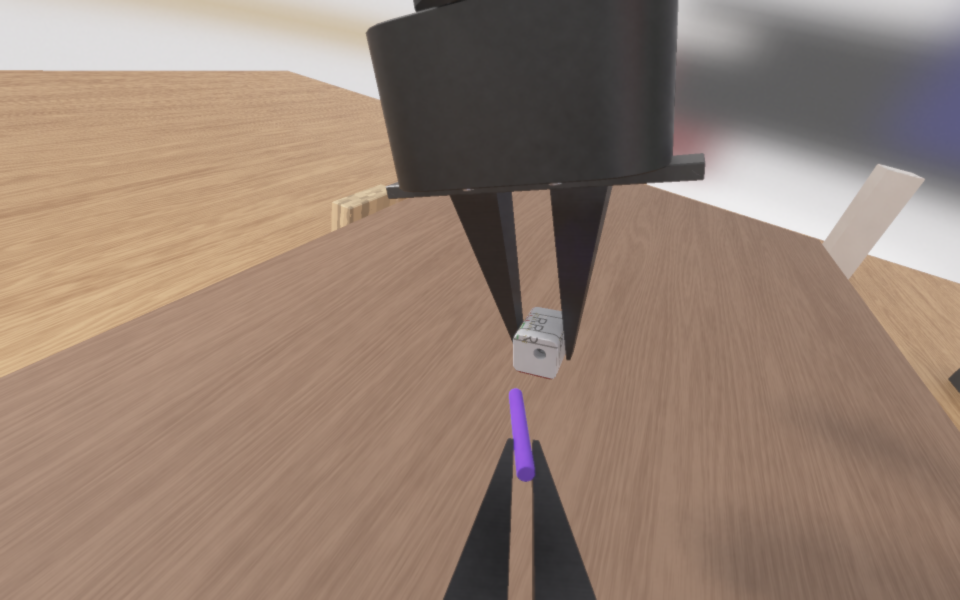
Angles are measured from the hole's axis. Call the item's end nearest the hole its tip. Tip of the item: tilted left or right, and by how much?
Left by 15°
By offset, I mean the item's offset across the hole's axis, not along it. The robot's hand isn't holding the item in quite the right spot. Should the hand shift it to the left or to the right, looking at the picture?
It should shift it to the right.
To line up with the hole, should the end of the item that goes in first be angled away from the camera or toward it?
toward
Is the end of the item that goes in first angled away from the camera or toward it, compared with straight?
away
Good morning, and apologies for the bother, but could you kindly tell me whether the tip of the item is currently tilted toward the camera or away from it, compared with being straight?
Away
